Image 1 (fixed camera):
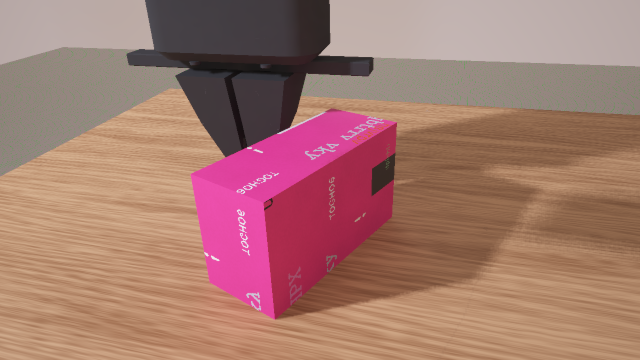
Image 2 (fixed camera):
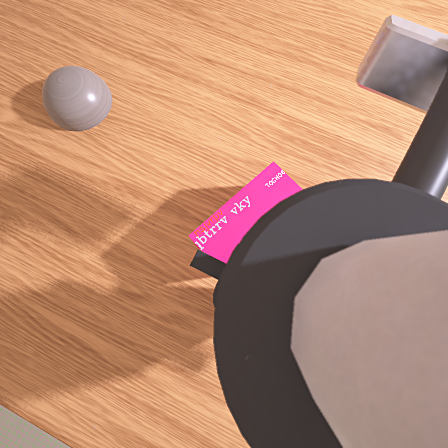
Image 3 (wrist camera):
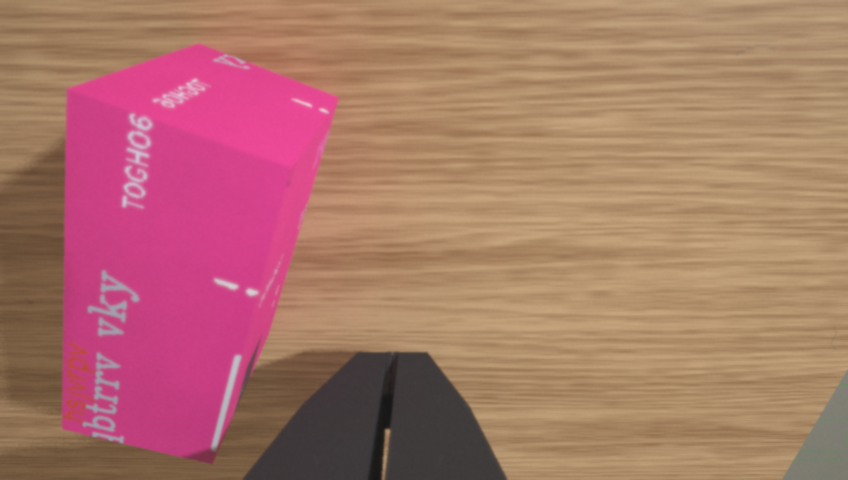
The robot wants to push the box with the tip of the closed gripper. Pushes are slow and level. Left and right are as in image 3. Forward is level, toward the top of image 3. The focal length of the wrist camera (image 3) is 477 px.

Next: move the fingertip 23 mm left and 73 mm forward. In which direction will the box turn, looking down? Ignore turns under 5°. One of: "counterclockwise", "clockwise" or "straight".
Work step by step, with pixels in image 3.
The push goes from [393, 368] to [280, 126].
In image 3, it goes mostly up.
The center of mass is at [205, 257]. Projected to the push's height, it's at [219, 239].
The push's line passes right of the center of mass.
Pushing up, right of the center of mass, turns it counterclockwise.
Answer: counterclockwise
